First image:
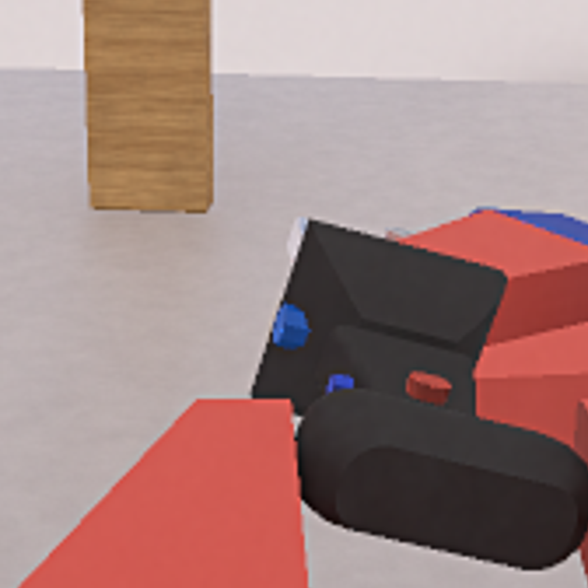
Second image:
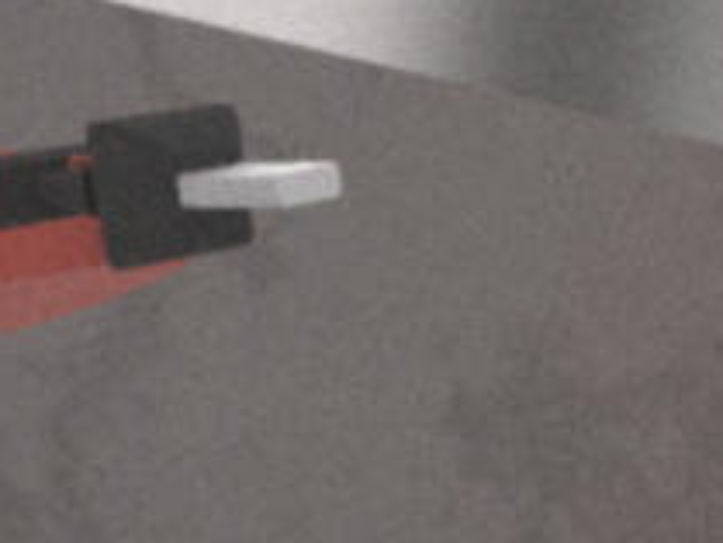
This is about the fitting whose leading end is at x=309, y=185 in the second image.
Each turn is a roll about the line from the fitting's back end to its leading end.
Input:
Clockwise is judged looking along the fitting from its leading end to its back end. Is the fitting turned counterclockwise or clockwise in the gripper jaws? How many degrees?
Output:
17.2 degrees counterclockwise

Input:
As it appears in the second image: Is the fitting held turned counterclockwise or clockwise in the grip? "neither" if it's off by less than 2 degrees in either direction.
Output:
counterclockwise

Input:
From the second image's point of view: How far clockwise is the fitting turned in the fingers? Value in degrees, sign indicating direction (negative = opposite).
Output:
-17.2
